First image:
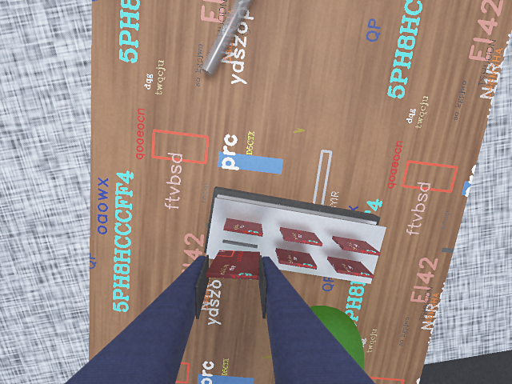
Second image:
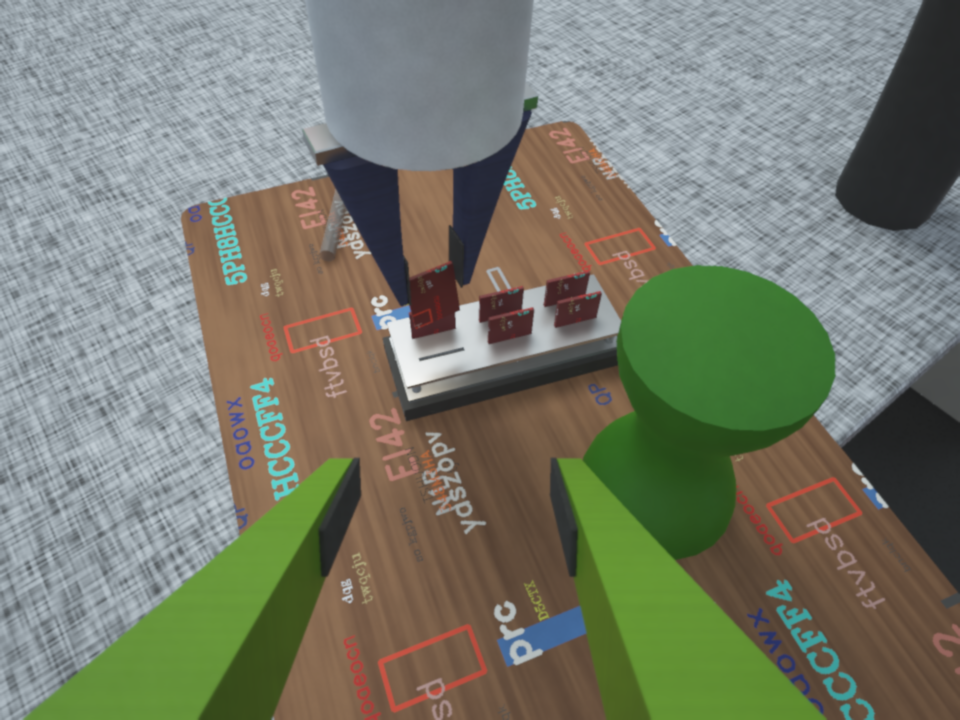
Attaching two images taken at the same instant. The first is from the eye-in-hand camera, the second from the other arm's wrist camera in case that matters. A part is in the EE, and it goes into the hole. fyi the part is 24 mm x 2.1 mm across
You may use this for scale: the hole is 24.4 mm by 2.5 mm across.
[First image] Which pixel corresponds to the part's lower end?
(239, 252)
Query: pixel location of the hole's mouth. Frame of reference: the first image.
(240, 243)
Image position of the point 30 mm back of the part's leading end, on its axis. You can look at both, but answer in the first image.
(232, 274)
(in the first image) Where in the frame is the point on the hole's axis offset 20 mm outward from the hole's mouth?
(238, 256)
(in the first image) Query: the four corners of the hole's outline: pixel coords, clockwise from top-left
(222, 239), (257, 245), (257, 248), (222, 242)
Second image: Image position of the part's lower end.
(437, 318)
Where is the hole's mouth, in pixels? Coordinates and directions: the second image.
(441, 354)
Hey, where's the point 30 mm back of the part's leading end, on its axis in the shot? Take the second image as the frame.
(428, 274)
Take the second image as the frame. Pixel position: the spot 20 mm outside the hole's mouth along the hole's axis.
(440, 329)
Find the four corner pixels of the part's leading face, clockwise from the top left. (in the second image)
(414, 326), (458, 308), (460, 310), (415, 329)
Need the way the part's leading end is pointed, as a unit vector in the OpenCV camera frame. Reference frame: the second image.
[0.08, 0.62, 0.78]
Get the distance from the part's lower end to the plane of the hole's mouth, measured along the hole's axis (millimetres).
23.8 mm
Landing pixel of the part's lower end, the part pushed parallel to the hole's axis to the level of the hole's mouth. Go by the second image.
(439, 348)
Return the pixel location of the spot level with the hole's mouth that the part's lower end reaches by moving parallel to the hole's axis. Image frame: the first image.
(241, 238)
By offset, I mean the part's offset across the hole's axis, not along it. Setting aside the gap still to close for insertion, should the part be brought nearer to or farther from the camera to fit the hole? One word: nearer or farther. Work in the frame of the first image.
farther
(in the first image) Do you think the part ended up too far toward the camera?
Yes
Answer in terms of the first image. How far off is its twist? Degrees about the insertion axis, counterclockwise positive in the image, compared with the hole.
+9
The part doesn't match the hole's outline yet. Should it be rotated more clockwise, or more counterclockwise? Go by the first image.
It should be rotated more clockwise.
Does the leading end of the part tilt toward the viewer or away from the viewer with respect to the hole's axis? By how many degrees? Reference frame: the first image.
away, 4°
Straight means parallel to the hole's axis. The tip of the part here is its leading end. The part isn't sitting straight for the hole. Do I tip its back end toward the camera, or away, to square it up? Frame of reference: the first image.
Away
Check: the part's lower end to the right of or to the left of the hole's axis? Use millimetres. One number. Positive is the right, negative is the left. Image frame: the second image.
-1.0
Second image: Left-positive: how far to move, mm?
-1.0 mm
